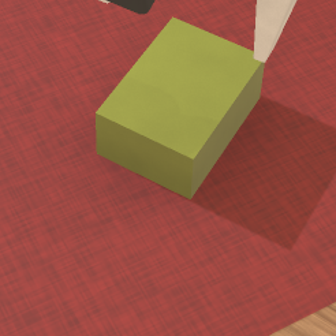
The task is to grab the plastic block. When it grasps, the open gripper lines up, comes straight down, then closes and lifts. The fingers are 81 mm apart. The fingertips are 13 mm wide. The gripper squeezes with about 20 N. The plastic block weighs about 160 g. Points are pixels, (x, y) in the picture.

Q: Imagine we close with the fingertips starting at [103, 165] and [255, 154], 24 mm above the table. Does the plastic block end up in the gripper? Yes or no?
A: No
